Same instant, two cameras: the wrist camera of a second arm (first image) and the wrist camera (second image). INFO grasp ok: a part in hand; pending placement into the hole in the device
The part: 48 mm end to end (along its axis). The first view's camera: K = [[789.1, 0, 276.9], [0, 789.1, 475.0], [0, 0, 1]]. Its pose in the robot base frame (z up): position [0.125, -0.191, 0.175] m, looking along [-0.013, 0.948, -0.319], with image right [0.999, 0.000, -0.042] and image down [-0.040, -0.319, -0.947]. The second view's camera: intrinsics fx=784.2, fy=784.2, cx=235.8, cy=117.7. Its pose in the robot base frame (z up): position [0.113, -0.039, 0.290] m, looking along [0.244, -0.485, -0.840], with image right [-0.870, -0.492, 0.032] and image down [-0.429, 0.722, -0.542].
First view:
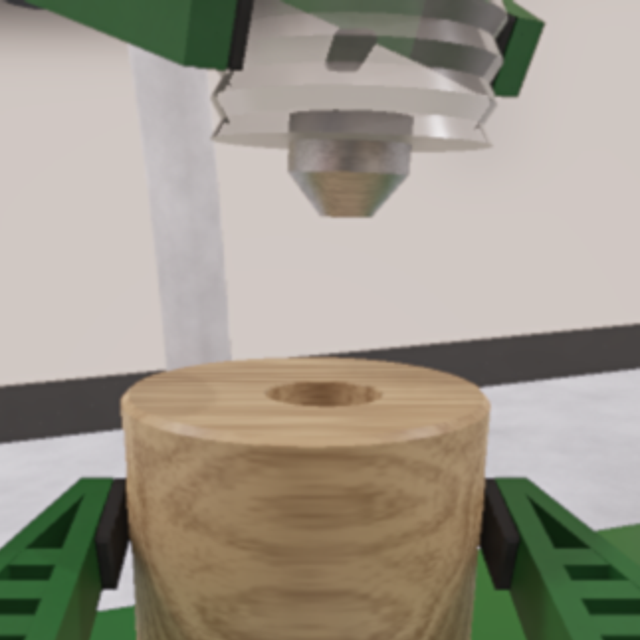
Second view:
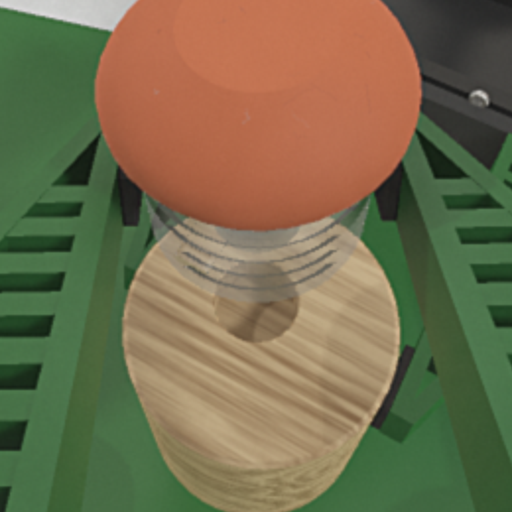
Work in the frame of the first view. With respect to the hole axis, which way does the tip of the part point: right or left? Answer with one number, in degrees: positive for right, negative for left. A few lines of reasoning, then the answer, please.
Tip at (345, 217)
20 mm back along its center line: (355, 32)
If it were straight, that would be at (350, 32)
The difference has a component of 5.1 px right
At about 8.84 px/mm, that's 5.1 / 8.84 = 0.6 mm
Its tail end leans asin(0.6 / 20) = 2° that way, so its tip points left
Answer: -2

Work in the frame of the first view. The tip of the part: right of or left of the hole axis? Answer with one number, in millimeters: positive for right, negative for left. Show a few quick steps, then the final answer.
Tip at (345, 217), hole at (323, 392)
Gap along the axis ≈ 22.5 mm
Pushed straight in, it lands at (340, 398)
Its miss has a component of 17.6 px right
Scale that way ≈ 7.53 px/mm
Offset = 17.6 / 7.53 = 2.3 mm
Answer: 2.3

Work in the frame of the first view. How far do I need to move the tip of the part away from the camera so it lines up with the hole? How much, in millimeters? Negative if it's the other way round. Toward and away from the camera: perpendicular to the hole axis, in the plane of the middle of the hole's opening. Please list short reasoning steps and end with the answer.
The first view: tip at (345, 217), hole at (323, 392)
The second view: tip at (257, 225), hole at (256, 300)
Let g be the gap along the axis, d the offset away from the first view's camera, and s the offset to the right in the first view
s ≈ 2.3 mm
In the first view it looks 21.3 mm out along the axis: 0.98 g + 0.22 d = 21.3
In the second view it looks 11.8 mm out along the axis: 0.36 g - 0.81 d + 0.47 s = 11.8
Solving: g = 22.5 mm, d = -3.2 mm
Answer: 3.2
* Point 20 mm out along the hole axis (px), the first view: (326, 238)
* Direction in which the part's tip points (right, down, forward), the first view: [-0.03, 0.94, 0.33]
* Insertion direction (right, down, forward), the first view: [0.00, 0.95, 0.32]
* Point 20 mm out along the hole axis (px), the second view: (258, 254)
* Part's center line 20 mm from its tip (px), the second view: (257, 158)
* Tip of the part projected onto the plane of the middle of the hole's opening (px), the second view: (255, 279)
